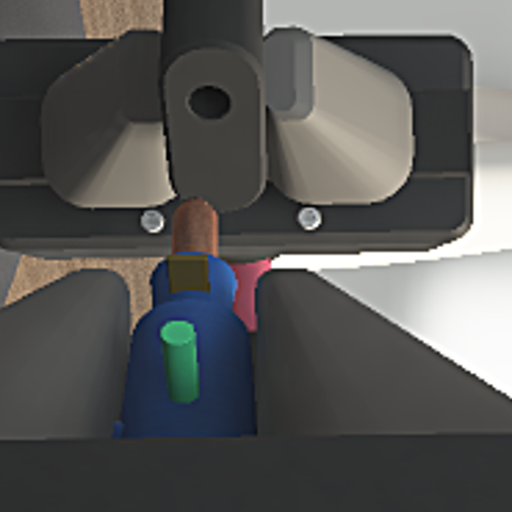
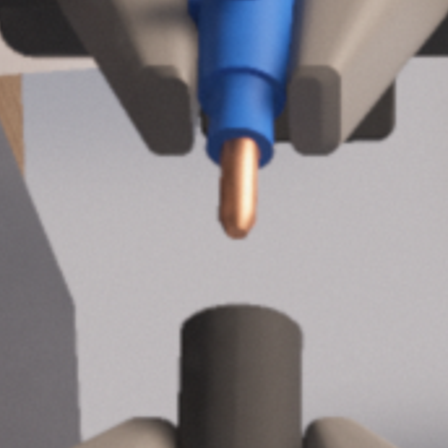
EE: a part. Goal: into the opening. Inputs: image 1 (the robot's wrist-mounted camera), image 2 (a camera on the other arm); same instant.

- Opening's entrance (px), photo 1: (208, 103)
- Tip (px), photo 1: (195, 206)
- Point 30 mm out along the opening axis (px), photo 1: (205, 258)
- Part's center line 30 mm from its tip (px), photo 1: (190, 377)
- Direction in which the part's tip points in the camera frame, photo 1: [-0.05, -0.73, 0.69]
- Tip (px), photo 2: (236, 233)
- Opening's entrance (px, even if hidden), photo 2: (243, 370)
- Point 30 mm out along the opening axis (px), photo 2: (247, 178)
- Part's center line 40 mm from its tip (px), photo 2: (244, 20)
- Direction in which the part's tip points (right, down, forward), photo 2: [0.00, 0.93, -0.37]
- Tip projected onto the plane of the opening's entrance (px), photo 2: (233, 372)
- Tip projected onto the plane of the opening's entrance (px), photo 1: (198, 100)
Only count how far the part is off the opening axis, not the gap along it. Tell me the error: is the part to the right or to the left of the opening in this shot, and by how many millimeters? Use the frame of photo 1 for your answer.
To the left, 1 millimeter
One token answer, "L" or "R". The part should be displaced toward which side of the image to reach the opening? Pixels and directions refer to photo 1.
R
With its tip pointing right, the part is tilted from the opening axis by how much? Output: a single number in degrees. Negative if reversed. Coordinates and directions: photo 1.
0
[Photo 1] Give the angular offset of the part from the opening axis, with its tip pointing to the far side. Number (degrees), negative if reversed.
+6
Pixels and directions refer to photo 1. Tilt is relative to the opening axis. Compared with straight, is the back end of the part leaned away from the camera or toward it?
Toward the camera
